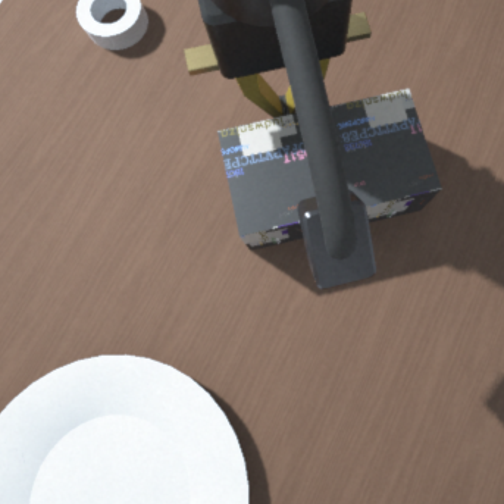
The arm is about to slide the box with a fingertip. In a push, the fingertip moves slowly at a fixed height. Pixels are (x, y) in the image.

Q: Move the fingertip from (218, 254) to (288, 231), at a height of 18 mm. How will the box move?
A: It slides, and turns counterclockwise by about 10° (seen from above).
